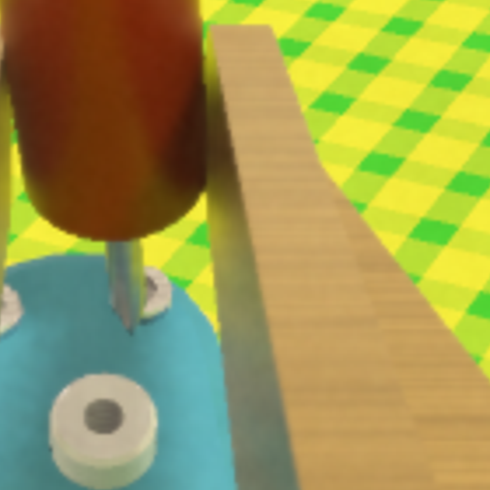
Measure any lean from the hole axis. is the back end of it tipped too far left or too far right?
left
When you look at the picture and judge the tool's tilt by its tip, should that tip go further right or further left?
The tip should go further left.
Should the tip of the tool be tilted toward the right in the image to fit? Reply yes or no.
no
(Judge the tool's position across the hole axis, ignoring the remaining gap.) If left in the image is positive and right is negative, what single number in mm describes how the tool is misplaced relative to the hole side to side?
-2 mm
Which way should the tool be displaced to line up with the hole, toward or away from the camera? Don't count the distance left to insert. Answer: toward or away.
toward
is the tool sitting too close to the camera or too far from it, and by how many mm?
too far from the camera, 4 mm
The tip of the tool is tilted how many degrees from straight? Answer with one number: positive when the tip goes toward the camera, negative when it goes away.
+5°
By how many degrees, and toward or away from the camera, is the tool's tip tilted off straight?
5 degrees, toward the camera.
